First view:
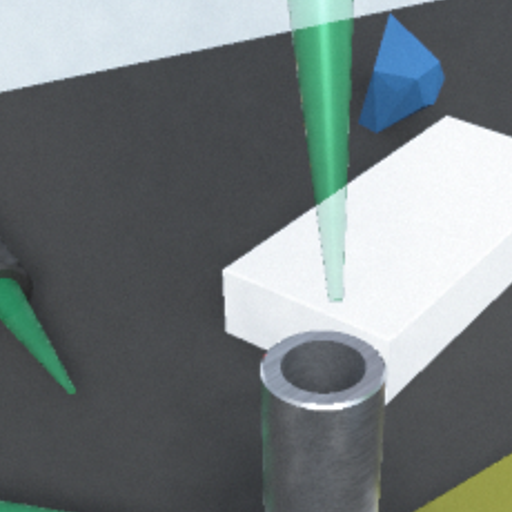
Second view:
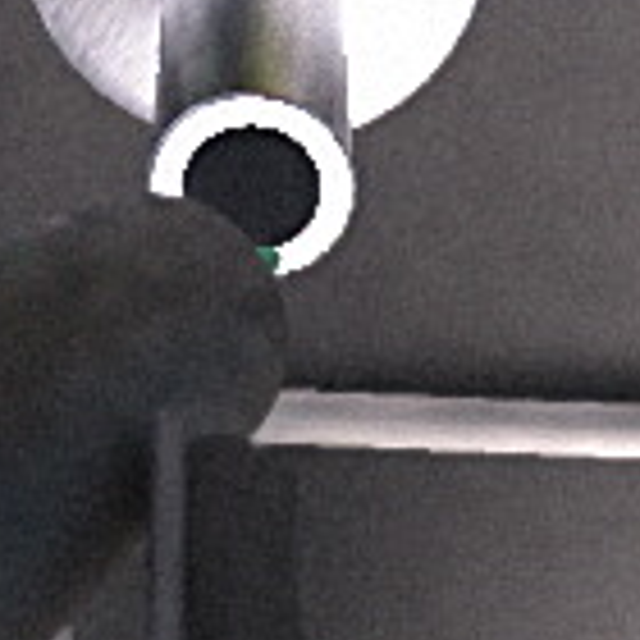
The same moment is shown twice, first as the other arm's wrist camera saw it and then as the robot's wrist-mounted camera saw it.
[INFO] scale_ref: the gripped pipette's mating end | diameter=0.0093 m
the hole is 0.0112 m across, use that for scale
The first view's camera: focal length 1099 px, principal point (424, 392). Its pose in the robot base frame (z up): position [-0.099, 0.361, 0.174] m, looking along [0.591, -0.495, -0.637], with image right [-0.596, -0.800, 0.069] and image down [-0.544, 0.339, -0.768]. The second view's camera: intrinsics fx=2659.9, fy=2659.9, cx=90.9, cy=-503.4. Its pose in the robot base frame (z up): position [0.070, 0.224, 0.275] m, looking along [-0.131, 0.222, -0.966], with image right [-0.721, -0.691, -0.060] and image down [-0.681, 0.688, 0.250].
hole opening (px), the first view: (323, 366)
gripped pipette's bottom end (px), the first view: (335, 300)
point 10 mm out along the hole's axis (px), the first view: (324, 303)
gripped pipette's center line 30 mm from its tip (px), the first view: (322, 47)
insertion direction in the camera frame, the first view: [-0.07, 0.77, 0.64]
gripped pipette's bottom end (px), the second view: (270, 258)
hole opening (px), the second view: (251, 188)
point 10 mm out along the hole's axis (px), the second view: (251, 254)
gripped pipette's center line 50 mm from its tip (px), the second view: (136, 344)
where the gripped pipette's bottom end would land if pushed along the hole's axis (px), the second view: (269, 188)
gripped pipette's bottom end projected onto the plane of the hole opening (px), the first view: (334, 367)
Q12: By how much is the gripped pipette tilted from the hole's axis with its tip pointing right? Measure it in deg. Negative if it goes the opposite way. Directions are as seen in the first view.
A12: +4
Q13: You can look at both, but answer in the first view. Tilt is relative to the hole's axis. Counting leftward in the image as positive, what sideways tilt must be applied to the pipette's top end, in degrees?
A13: -4°
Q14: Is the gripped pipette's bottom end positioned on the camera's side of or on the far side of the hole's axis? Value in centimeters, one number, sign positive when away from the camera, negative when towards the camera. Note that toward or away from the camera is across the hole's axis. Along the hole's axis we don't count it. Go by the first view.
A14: 0.0
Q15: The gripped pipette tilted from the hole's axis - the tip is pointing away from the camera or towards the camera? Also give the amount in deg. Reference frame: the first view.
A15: towards, 26°
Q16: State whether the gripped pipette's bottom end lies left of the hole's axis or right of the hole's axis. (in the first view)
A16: right
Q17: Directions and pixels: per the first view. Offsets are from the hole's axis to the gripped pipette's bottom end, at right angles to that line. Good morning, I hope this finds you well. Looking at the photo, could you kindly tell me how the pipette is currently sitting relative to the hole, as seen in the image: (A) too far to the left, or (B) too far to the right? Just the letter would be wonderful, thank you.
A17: B
